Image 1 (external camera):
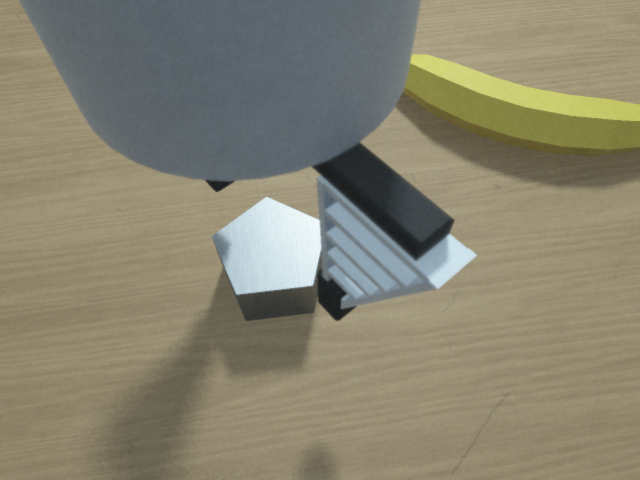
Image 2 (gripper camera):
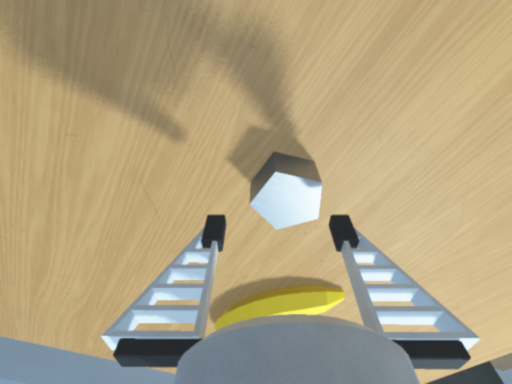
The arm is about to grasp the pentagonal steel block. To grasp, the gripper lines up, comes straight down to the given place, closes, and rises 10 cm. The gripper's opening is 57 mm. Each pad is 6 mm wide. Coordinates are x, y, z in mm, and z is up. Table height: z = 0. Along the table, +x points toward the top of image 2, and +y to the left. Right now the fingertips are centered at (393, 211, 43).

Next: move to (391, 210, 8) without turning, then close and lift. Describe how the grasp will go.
It's held firmly, and lifts cleanly.
